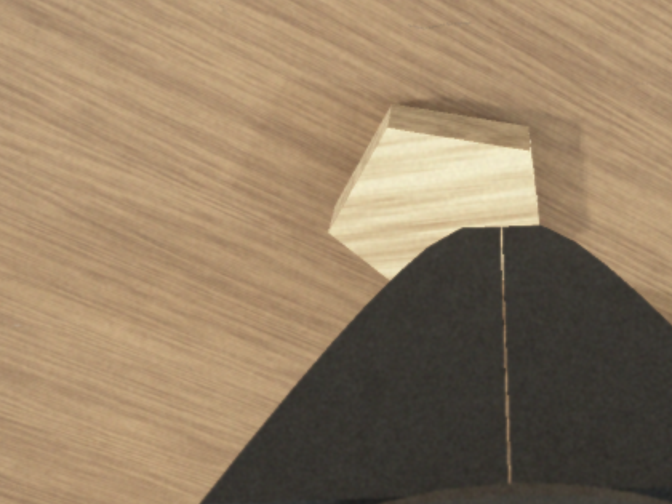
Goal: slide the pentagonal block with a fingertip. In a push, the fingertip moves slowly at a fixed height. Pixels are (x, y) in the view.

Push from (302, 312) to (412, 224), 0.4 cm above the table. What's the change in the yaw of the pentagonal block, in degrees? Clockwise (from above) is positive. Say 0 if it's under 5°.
0
